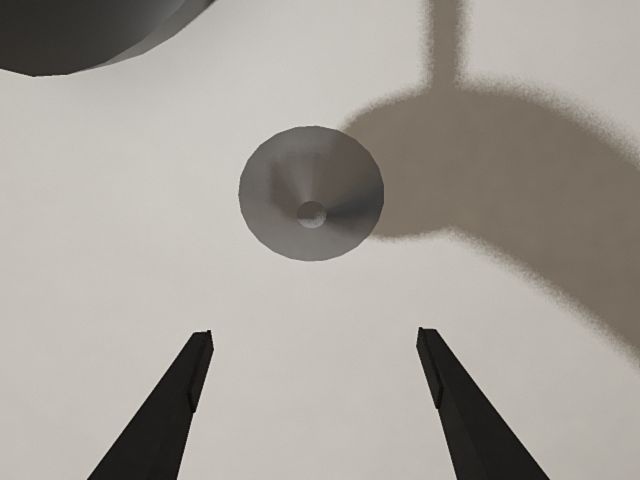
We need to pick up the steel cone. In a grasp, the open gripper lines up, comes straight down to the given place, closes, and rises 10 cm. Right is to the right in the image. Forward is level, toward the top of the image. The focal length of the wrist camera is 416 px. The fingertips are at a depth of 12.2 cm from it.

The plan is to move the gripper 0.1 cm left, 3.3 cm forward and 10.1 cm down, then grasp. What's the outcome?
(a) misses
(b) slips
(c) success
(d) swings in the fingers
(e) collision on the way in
a

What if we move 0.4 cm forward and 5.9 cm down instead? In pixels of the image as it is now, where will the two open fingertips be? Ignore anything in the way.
[241, 233] and [386, 232]

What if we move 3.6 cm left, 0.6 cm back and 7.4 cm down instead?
[169, 240] and [301, 239]

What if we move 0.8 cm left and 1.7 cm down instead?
[198, 304] and [380, 302]

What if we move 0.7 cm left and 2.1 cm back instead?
[199, 390] and [389, 387]

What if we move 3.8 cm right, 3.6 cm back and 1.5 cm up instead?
[343, 461] and [539, 458]

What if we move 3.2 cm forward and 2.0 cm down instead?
[213, 213] and [413, 211]

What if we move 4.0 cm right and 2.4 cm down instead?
[344, 290] and [516, 288]
